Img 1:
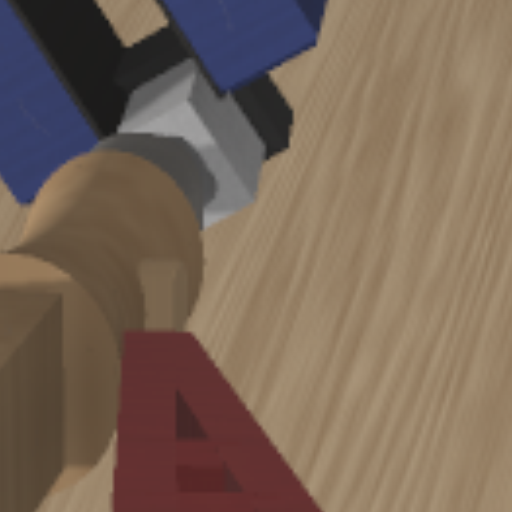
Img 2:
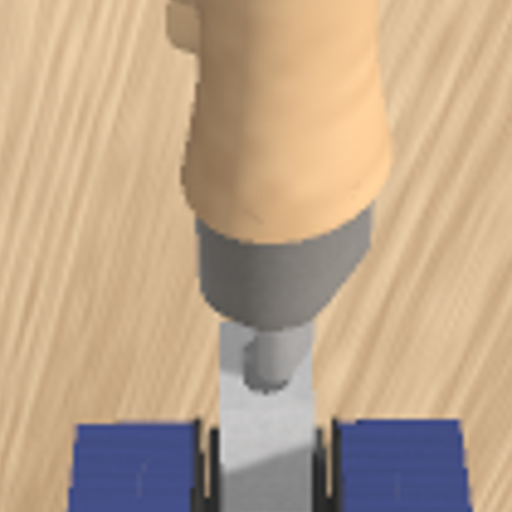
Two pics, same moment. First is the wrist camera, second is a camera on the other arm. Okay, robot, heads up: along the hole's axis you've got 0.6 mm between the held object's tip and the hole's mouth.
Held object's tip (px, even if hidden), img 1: (169,185)
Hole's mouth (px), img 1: (184,171)
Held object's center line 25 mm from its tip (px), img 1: (103,268)
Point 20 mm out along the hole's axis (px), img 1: (157,269)
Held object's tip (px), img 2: (285,356)
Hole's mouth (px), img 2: (265,363)
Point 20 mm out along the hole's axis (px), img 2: (263,159)
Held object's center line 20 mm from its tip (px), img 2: (286,179)
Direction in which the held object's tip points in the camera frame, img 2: [0.08, 0.61, 0.79]
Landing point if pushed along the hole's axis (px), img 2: (285,361)
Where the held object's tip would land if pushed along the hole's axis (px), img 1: (170,182)
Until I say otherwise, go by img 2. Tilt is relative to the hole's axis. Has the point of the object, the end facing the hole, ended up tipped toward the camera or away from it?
Away from it
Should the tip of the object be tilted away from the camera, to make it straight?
No
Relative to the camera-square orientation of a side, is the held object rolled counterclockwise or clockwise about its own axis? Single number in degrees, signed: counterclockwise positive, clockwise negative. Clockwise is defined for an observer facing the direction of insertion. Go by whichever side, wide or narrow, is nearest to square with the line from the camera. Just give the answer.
-30
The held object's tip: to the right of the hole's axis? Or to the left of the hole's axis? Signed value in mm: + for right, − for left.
+1.6
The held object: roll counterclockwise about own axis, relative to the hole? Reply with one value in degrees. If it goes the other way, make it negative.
-31
